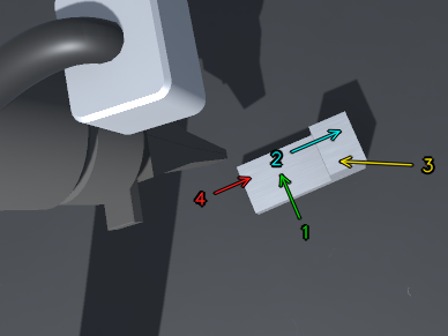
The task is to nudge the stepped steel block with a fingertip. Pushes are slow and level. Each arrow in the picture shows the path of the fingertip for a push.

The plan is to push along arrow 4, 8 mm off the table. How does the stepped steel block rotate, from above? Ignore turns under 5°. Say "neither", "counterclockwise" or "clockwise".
neither
